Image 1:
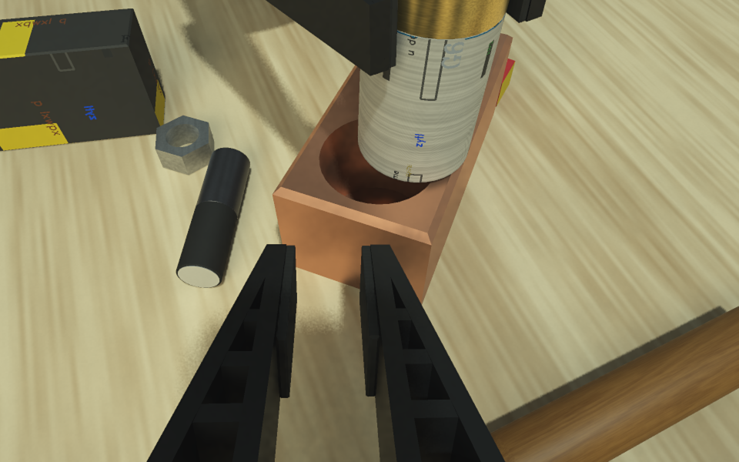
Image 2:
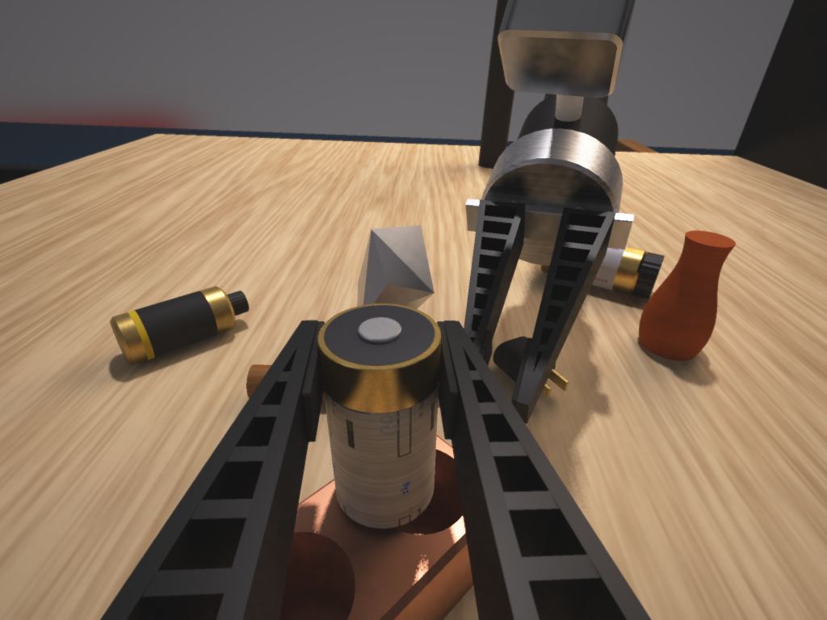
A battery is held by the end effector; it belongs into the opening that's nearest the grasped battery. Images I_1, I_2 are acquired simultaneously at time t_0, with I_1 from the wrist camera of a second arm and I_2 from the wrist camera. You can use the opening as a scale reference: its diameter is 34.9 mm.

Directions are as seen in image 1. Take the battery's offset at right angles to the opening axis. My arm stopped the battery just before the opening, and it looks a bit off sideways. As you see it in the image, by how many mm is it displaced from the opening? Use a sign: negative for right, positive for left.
-9.8 mm
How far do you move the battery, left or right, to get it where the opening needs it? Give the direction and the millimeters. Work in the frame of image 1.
9.8 mm left
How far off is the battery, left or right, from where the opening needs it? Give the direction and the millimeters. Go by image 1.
9.8 mm right
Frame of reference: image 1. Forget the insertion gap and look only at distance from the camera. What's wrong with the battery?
Too far from the camera.
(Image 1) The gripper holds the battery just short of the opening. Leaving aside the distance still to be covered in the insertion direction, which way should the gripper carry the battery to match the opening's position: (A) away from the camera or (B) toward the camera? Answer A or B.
B
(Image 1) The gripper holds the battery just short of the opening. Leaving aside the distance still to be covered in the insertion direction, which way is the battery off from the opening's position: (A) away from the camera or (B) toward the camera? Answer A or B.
A
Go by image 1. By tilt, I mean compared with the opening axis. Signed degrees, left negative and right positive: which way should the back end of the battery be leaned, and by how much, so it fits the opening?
-2°
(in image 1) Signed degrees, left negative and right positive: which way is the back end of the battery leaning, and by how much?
+2°
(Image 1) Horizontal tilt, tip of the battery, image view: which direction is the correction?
Right
